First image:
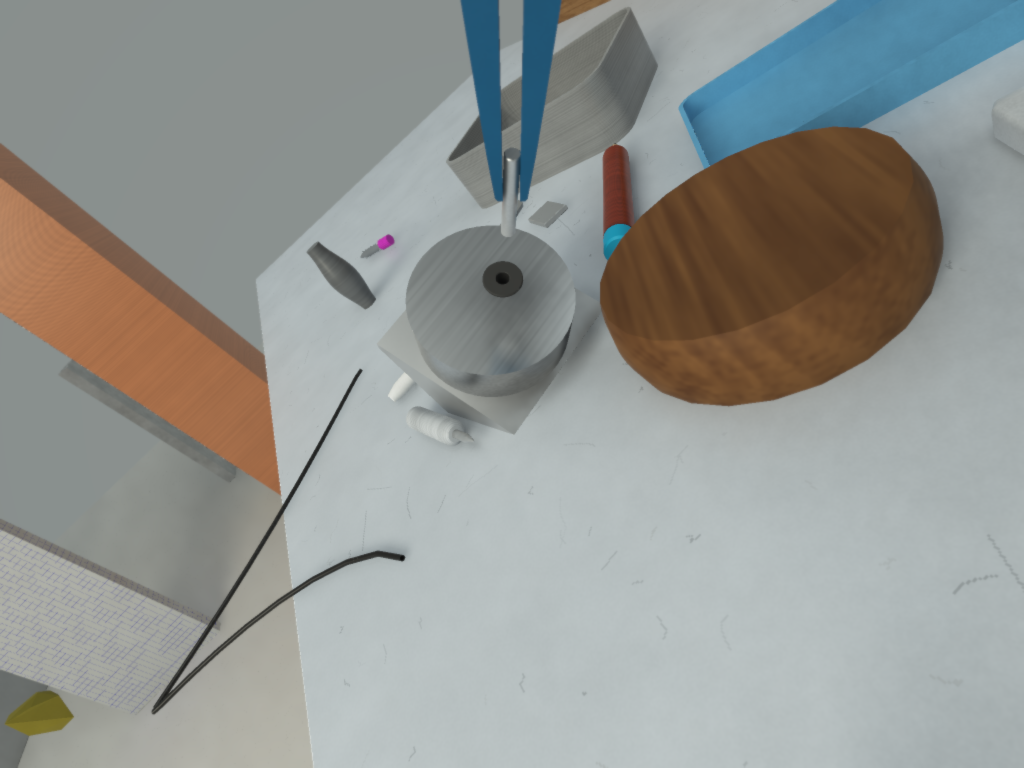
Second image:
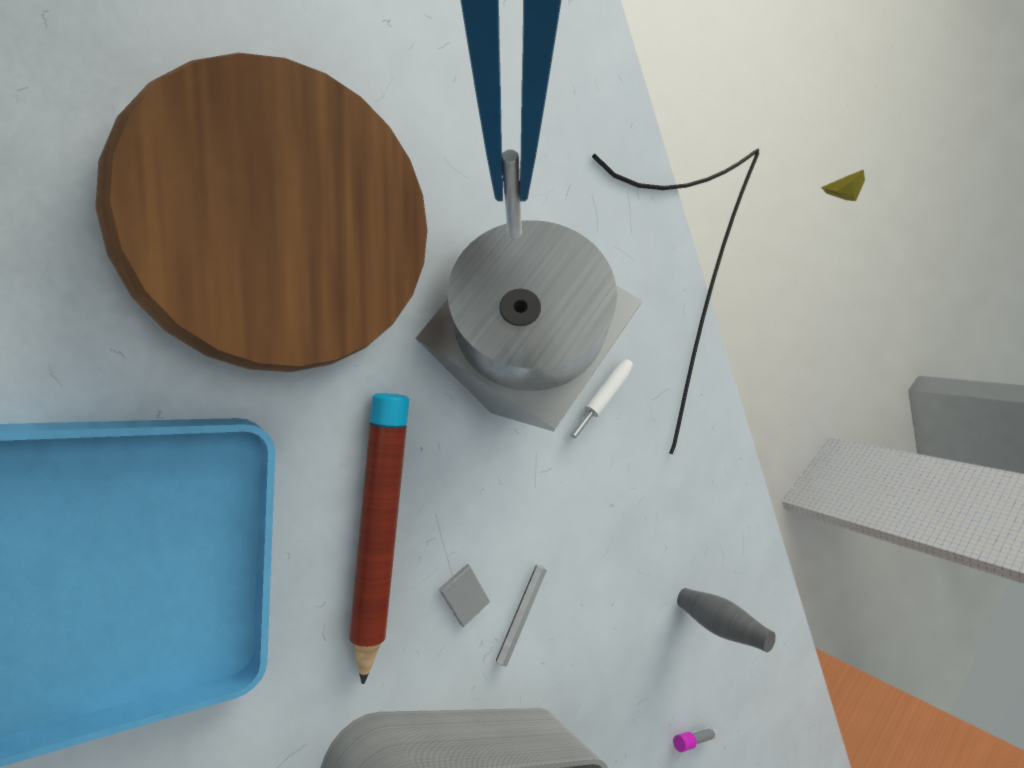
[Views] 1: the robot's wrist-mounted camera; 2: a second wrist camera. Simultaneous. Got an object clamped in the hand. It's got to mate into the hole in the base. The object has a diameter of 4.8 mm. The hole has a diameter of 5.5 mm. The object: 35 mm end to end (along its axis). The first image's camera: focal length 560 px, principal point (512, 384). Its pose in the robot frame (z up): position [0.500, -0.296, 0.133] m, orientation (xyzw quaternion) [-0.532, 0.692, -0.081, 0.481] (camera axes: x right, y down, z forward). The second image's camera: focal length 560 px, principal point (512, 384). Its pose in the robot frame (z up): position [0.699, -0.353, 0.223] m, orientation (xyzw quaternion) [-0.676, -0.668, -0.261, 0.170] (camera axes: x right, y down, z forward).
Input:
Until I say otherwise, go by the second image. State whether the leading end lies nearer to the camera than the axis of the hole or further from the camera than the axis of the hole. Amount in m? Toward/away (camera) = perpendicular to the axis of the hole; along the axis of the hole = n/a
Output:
further, 0.006 m
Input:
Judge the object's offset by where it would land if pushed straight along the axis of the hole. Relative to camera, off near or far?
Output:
Far
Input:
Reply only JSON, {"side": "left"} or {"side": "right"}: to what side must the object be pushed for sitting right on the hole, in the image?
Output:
{"side": "right"}
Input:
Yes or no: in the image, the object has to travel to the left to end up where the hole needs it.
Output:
No
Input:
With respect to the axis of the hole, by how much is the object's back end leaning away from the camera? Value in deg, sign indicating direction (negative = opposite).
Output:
0
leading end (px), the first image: (508, 231)
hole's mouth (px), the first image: (502, 278)
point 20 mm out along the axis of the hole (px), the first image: (501, 249)
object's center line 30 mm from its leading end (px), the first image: (511, 166)
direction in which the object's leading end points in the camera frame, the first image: [-0.04, 0.36, 0.93]
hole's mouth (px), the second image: (520, 306)
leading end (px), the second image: (514, 233)
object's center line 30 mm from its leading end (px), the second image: (510, 168)
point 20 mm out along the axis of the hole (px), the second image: (521, 279)
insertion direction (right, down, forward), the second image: [0.00, 0.36, 0.93]
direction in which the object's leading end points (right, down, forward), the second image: [0.04, 0.36, 0.93]
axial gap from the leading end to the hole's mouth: 0.039 m
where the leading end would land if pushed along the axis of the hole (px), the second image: (514, 292)
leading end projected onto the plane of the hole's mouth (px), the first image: (508, 291)
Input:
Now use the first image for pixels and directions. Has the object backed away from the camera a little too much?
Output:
No
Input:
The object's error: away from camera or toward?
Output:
Toward the camera.
